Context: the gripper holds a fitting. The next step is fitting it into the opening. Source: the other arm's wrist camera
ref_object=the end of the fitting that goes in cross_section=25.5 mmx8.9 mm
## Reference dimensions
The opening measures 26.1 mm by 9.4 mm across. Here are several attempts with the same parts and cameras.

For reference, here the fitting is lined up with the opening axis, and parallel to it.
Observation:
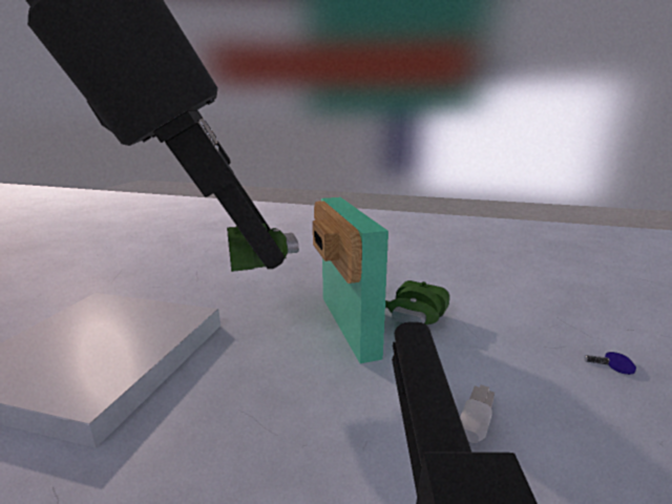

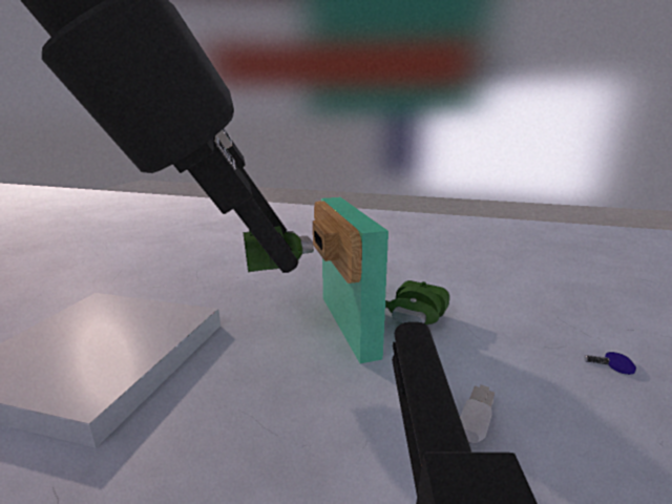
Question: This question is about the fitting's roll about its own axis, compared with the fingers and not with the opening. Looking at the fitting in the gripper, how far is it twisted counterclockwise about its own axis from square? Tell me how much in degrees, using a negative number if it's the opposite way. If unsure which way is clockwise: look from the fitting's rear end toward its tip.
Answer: +15
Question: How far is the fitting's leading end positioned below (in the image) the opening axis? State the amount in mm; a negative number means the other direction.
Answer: +2.1
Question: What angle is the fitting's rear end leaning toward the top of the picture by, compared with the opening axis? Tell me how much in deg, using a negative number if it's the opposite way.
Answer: -1
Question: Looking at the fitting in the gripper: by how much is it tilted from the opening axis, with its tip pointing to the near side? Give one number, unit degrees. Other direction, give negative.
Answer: +2
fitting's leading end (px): (310, 243)
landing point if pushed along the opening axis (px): (318, 242)
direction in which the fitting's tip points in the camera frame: [0.97, -0.12, 0.23]

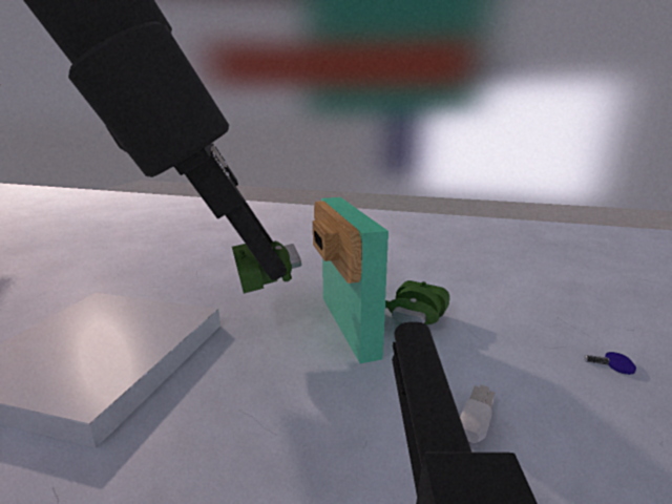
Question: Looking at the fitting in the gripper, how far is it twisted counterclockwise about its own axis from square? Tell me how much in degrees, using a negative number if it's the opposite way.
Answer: -13
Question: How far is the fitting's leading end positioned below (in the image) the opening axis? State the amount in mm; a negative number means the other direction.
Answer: +9.0
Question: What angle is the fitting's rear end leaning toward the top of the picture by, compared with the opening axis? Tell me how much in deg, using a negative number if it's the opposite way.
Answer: -8
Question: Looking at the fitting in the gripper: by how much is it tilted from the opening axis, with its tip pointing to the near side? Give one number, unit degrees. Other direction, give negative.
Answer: 0
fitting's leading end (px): (297, 254)
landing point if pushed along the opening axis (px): (313, 252)
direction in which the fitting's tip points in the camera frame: [0.94, -0.24, 0.25]

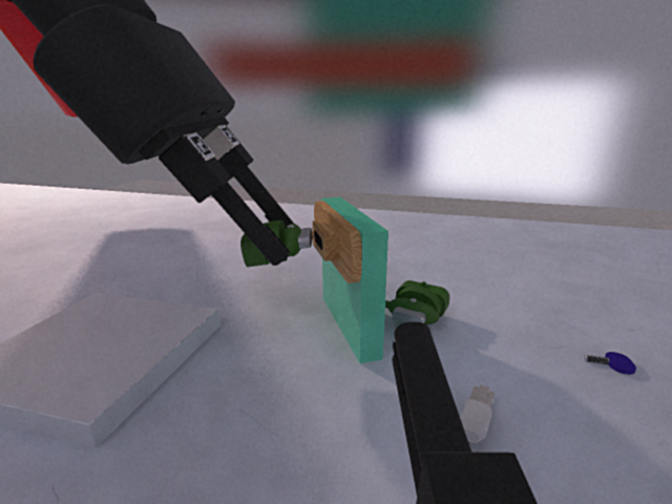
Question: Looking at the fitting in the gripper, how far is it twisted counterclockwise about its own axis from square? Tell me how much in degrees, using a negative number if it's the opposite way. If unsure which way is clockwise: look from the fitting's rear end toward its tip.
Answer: 0
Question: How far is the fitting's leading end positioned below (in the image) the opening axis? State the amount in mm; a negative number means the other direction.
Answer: -2.6
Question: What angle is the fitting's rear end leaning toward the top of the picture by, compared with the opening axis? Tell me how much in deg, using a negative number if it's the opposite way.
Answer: -2
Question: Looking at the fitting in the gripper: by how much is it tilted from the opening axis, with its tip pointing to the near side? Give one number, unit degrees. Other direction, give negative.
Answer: +18
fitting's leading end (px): (311, 237)
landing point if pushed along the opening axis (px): (317, 236)
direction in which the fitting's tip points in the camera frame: [0.99, -0.13, -0.05]

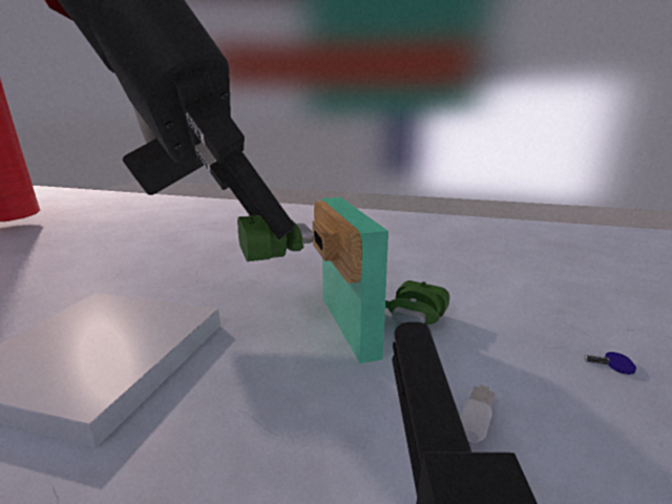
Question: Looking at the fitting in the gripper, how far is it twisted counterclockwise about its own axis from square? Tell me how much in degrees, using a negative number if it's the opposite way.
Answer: -29
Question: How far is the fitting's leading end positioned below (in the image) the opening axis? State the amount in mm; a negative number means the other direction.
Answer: -5.9
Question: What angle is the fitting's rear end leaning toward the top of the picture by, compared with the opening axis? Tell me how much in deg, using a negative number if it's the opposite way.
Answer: 0
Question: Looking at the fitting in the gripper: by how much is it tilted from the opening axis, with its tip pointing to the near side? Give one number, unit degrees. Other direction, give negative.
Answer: -5
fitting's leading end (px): (307, 232)
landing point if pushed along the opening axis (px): (318, 231)
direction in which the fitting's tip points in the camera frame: [0.93, -0.10, 0.35]
